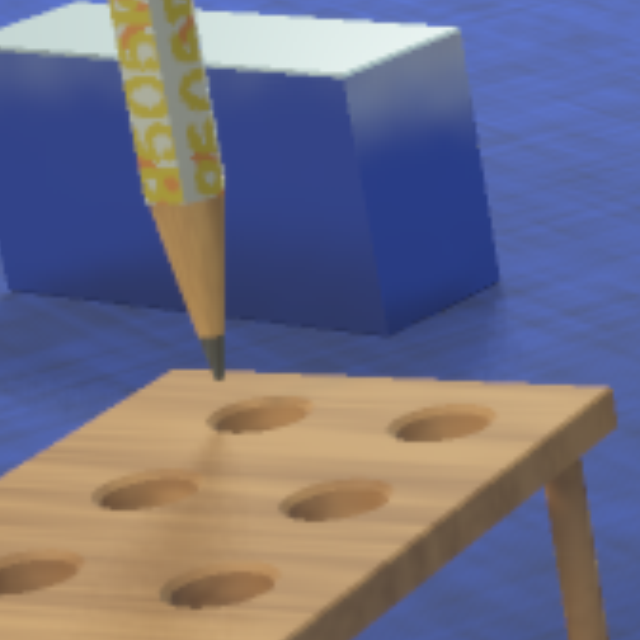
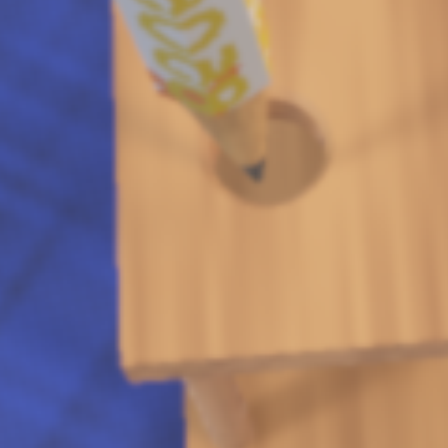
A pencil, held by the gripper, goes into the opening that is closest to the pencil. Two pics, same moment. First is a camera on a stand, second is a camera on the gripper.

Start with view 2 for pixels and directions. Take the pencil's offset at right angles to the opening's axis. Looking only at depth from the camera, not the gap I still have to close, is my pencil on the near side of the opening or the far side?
It's on the near side.
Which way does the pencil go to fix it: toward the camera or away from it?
Away from the camera, 5 mm.
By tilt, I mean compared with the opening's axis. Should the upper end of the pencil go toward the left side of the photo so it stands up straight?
No
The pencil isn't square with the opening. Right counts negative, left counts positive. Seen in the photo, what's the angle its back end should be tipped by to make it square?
-3°
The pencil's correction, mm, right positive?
2 mm
